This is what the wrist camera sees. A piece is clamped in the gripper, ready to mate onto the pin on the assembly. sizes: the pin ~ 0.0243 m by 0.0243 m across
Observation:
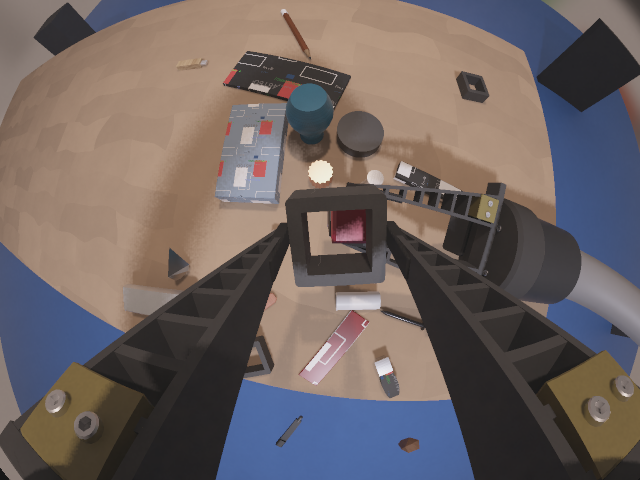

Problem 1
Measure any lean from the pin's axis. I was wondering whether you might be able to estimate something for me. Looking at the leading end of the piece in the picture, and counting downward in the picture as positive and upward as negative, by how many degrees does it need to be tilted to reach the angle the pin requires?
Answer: +9°
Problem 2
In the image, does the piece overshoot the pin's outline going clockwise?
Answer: No.
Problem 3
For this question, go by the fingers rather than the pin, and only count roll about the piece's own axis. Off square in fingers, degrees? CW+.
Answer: -2°
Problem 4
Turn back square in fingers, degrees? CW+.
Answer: +2°
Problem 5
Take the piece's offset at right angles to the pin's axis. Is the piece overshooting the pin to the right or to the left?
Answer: left
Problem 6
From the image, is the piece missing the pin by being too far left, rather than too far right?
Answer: Yes
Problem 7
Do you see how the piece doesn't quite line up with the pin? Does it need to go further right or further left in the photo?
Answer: It needs to go further right.
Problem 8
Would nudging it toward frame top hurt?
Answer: No
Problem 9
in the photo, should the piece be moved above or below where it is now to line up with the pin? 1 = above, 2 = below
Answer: 1
